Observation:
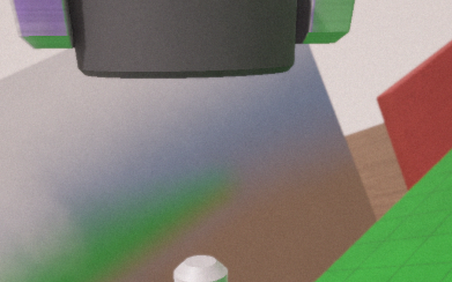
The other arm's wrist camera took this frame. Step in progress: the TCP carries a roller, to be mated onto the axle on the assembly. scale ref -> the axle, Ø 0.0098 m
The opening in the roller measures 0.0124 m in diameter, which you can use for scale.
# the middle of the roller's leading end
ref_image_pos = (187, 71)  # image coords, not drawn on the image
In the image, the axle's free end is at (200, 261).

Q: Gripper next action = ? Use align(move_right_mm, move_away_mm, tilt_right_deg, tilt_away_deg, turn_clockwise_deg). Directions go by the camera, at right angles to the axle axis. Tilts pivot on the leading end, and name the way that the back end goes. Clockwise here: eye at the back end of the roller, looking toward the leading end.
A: align(0.4, -0.2, 0, 0, 0)
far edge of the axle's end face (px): (200, 255)
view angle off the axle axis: 68.5 degrees
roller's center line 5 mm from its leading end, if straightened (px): (185, 31)
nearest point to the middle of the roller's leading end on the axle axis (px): (190, 71)
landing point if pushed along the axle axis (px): (198, 260)
